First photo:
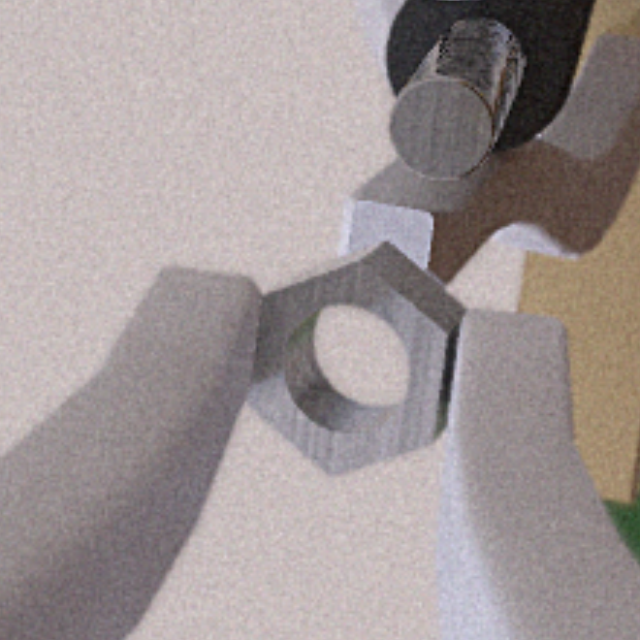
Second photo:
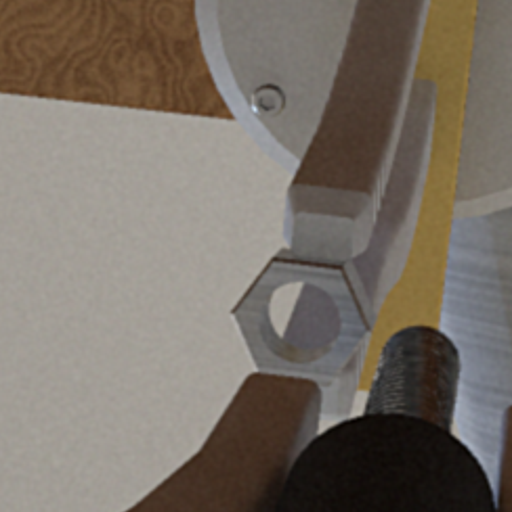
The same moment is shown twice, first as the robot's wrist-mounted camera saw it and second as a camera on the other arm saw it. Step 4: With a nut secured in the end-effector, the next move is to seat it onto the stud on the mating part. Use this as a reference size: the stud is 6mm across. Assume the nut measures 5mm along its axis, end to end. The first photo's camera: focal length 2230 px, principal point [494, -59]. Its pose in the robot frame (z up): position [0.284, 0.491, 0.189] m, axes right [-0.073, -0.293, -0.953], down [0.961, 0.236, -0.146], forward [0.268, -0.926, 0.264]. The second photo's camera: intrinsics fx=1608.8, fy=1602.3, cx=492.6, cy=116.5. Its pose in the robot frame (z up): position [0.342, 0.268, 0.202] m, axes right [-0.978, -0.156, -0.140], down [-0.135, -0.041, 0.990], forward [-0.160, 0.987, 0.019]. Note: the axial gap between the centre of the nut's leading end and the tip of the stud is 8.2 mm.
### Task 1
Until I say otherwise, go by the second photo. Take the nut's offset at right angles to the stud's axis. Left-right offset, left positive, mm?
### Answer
9.4 mm
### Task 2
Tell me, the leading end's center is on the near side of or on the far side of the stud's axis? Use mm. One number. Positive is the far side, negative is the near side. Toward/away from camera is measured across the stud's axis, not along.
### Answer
3.1
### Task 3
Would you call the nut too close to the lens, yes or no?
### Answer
No
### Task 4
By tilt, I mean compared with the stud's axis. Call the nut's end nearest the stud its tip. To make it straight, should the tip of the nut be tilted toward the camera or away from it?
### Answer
The tip should be tilted 8° away from the camera.
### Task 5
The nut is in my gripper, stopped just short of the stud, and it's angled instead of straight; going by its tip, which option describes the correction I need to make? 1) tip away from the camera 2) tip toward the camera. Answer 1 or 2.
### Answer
1
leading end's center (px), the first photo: [374, 343]
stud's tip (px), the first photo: [441, 129]
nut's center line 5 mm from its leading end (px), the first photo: [346, 369]
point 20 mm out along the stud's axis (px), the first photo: [394, 212]
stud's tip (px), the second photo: [420, 362]
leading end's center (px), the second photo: [299, 322]
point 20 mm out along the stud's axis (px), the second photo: [438, 275]
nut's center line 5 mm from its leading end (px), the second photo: [308, 310]
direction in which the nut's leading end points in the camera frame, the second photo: [-0.02, 0.07, -1.00]
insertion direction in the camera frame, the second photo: [-0.03, 0.22, -0.98]
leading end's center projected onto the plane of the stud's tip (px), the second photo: [283, 361]
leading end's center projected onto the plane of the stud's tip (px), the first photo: [394, 301]
